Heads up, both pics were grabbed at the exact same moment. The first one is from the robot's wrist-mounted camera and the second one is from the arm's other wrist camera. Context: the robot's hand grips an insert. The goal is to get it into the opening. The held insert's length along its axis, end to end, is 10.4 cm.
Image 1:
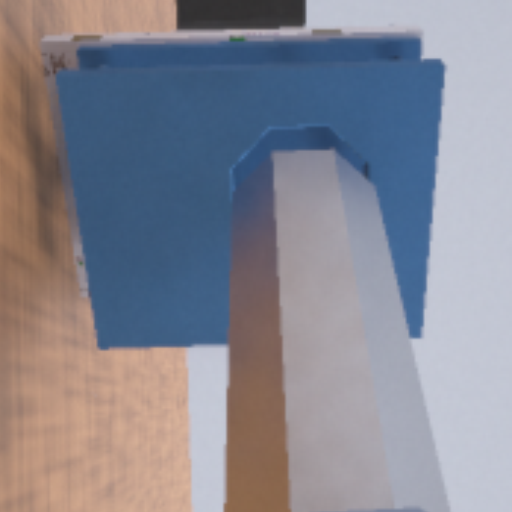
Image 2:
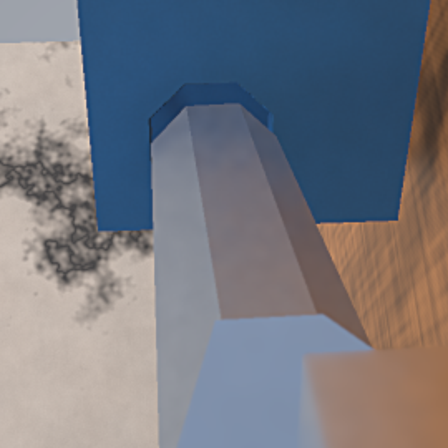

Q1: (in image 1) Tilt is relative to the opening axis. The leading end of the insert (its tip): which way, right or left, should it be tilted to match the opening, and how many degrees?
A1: Left, 2°
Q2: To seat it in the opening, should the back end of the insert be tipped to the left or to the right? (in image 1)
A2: right
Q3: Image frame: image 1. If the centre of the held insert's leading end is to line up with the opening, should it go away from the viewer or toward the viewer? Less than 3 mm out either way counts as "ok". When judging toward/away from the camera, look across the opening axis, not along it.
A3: ok
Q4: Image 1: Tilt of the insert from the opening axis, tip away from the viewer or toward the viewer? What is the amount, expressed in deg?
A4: 9° toward
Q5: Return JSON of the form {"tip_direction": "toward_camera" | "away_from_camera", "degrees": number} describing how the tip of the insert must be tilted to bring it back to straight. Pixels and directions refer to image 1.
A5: {"tip_direction": "away_from_camera", "degrees": 9}
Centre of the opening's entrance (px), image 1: [300, 194]
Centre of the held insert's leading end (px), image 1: [303, 214]
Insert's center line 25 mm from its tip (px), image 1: [311, 290]
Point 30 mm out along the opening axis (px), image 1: [310, 254]
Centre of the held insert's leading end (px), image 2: [214, 164]
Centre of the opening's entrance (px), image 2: [211, 139]
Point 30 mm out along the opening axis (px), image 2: [221, 212]
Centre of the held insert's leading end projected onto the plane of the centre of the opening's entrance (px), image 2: [211, 139]
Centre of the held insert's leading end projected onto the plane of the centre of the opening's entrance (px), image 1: [300, 194]
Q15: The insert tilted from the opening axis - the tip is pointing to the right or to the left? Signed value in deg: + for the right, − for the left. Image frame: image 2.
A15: -2
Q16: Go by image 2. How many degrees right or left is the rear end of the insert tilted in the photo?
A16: 2° right.
